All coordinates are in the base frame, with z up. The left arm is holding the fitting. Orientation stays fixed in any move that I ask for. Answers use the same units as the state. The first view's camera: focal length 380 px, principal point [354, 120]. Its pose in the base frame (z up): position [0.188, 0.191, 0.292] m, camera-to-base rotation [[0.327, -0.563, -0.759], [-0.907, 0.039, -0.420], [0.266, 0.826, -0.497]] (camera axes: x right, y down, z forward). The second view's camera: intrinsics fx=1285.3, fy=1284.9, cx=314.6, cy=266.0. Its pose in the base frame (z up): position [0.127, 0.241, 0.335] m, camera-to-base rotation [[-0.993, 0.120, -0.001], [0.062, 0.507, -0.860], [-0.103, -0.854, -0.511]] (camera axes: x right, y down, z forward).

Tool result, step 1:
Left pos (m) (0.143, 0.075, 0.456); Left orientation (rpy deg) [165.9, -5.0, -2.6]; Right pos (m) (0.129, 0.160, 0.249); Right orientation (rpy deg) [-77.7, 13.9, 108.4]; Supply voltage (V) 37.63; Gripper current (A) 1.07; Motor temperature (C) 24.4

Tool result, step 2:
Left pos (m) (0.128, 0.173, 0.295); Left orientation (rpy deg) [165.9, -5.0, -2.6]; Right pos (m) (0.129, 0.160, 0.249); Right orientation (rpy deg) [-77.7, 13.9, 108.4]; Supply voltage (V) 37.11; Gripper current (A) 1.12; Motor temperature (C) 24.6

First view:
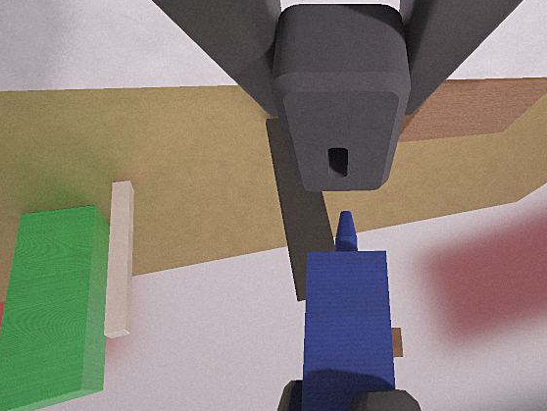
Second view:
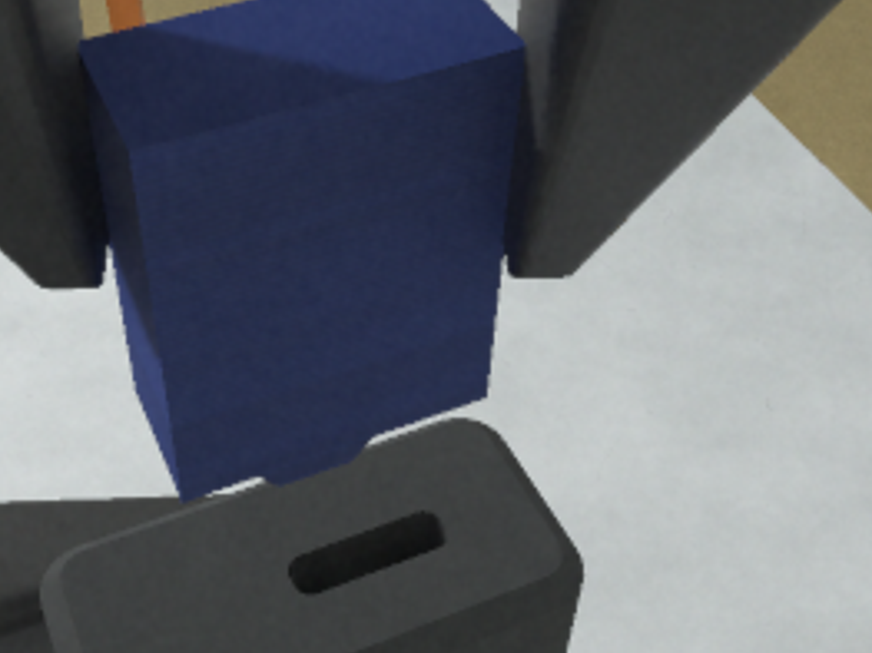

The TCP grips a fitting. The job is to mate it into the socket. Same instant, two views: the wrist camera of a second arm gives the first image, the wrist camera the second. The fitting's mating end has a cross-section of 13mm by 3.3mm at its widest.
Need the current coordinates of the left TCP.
(0.128, 0.173, 0.295)
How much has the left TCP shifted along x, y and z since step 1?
(-0.015, 0.098, -0.161)
